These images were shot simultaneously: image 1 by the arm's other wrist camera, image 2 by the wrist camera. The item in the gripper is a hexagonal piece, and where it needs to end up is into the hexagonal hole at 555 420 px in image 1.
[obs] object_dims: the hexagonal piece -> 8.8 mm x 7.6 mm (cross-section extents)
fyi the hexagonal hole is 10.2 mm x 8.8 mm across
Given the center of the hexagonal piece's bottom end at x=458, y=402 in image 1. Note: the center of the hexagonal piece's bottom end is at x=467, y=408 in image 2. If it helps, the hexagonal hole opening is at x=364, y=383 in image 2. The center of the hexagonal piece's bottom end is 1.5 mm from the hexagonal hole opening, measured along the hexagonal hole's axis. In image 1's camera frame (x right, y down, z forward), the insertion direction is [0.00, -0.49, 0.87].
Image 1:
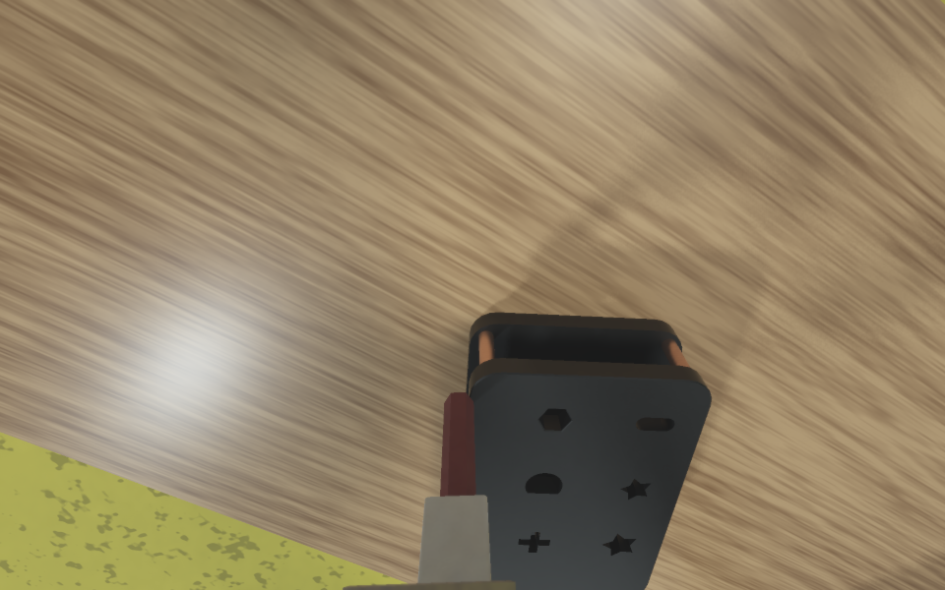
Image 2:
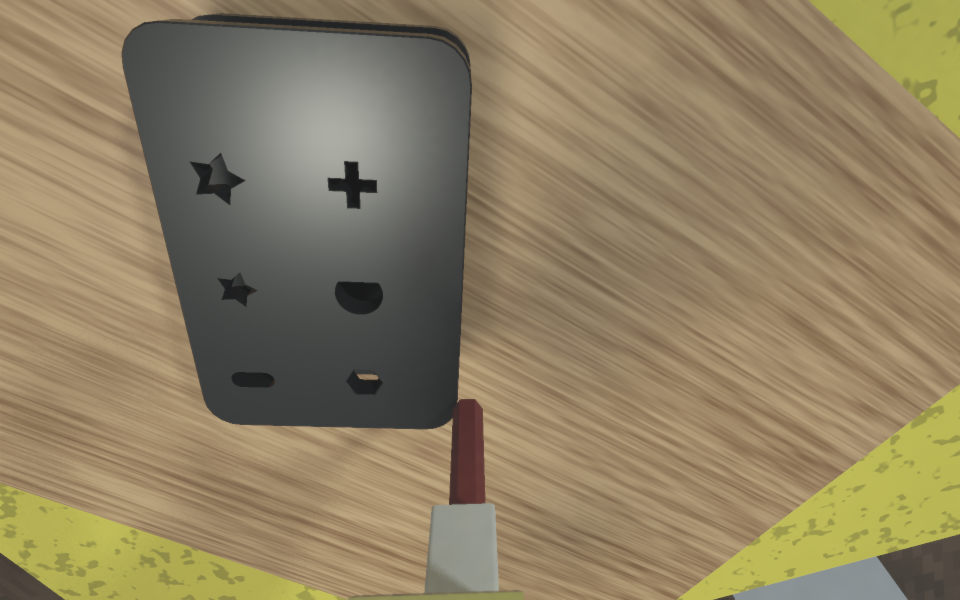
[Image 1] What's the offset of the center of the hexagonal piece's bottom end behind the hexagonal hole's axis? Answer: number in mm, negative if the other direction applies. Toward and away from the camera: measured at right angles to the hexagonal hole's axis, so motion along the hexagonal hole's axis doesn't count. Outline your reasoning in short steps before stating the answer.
Image 1: tip at x=458, y=402, hexagonal hole at x=555, y=420
Image 2: tip at x=467, y=408, hexagonal hole at x=364, y=383
Let g be the gap along the axis, d the offset away from image 1's camera, and s the offset to the right in image 1
s ≈ -28.5 mm
In image 1 it looks -9.9 mm out along the axis: 0.69 g + 0.72 d + 0.09 s = -9.9
In image 2 it looks 0.9 mm out along the axis: 0.63 g - 0.72 d + 0.3 s = 0.9
Solving: g = 1.6 mm, d = -11.7 mm
=> -11.7
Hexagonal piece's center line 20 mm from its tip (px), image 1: x=458, y=452
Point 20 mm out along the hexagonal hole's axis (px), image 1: x=565, y=470
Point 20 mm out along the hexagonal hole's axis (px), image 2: x=352, y=432
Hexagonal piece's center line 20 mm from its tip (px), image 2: x=467, y=459
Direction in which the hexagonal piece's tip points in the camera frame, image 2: [-0.01, -0.49, 0.87]
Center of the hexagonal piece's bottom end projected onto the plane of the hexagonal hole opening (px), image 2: x=467, y=405
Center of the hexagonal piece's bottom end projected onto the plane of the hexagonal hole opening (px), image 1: x=459, y=398
